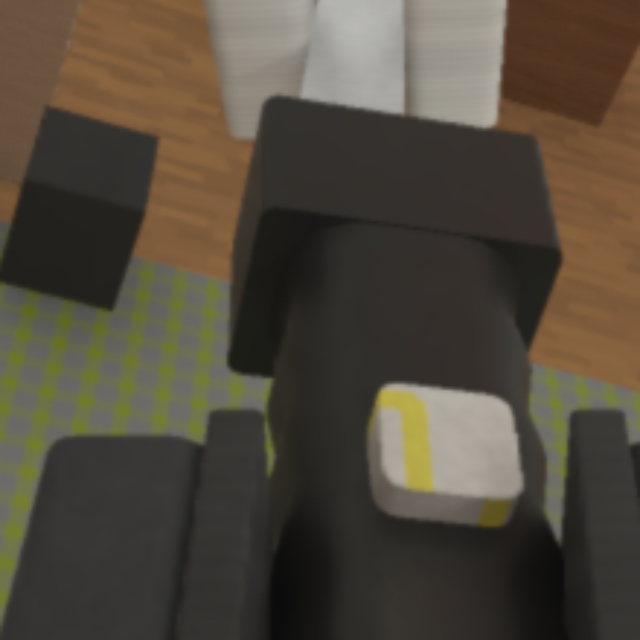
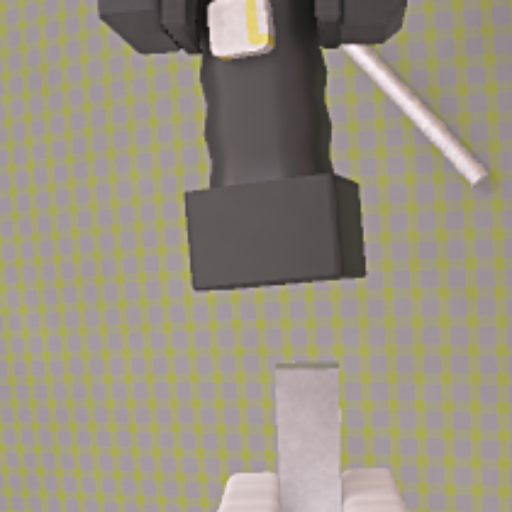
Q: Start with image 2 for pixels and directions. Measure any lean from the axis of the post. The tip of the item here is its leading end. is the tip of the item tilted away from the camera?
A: no
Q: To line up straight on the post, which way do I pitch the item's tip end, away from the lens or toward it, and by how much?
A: Away from the lens, 13°
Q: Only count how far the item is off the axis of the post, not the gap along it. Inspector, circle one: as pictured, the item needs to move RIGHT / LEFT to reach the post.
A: Right
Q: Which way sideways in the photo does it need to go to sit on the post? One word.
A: right
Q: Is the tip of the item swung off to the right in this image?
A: Yes.
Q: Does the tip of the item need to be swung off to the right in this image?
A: No.
